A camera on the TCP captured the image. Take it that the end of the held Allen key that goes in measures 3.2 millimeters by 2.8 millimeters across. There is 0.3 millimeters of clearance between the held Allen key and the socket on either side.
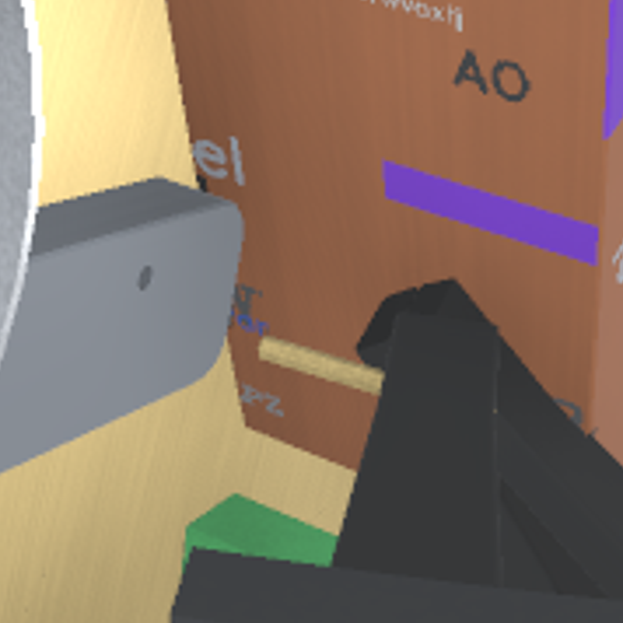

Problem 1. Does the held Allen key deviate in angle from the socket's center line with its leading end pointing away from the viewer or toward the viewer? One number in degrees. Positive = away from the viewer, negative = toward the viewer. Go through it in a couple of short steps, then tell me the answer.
If it were straight, the held Allen key would be seen about 64° from end-on
It's seen about 73° from end-on
Its tail end leans 73 - 64 = 9° away from the viewer, so its leading end points toward the viewer
Answer: -9
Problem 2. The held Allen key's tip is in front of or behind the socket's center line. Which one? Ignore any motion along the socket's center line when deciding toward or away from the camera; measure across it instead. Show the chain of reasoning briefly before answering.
Leading end at [261, 346], socket at [146, 277]
Gap along the axis ≈ 24.4 mm
Pushed straight in, it lands at [114, 288]
Its miss has a component of 26.5 px toward the viewer
Scale that way ≈ 3.68 px/mm
Offset = 26.5 / 3.68 = 7.2 mm
Answer: in front
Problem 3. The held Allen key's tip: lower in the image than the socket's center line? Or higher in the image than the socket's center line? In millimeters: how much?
3.0 mm lower
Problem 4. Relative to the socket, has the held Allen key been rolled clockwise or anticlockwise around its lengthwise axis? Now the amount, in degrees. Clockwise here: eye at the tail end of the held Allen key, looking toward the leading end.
Unclear from this view: somewhere between 12° clockwise and 55° anticlockwise. A closer look or another angle would help.
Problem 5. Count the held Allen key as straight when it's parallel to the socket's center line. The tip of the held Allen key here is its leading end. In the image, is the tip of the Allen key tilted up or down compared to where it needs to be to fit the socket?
down
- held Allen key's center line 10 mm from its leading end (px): [332, 368]
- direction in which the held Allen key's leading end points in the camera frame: [-0.96, -0.25, 0.15]
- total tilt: 10°
